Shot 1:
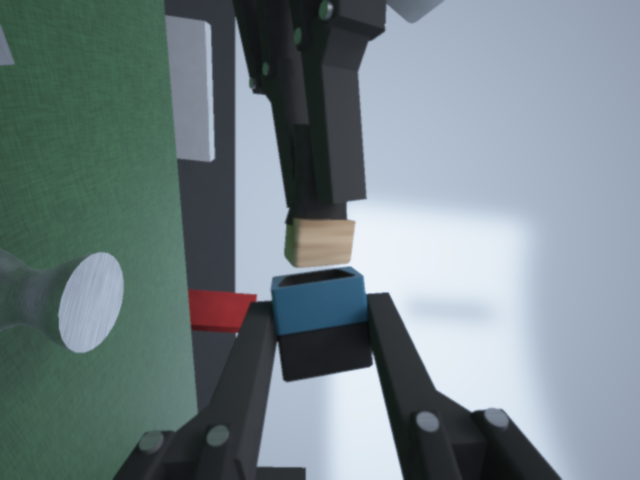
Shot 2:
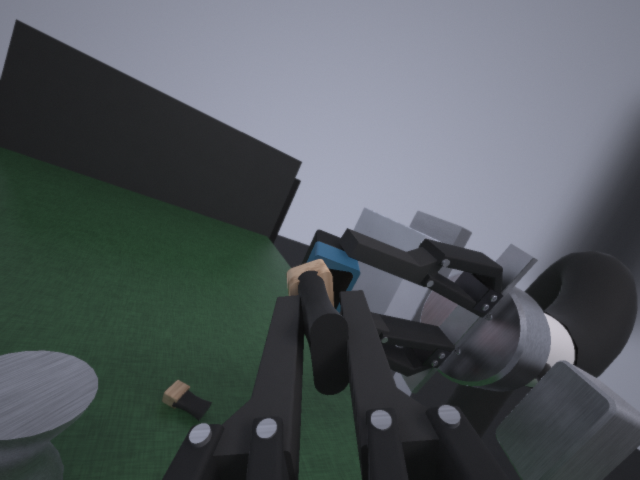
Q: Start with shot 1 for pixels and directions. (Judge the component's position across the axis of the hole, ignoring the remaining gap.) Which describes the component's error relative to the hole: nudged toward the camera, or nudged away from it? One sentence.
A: It's nudged away from the camera.

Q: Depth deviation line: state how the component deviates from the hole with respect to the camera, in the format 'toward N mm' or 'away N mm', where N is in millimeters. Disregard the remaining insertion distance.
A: away 10 mm

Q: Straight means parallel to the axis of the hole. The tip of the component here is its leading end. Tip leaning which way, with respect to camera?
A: Away from the camera.

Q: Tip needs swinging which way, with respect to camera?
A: Toward the camera.

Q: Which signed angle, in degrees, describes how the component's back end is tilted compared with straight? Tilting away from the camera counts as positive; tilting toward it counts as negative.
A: -6°

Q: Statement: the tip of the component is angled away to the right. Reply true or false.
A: false

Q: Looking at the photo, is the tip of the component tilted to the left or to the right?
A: To the left.
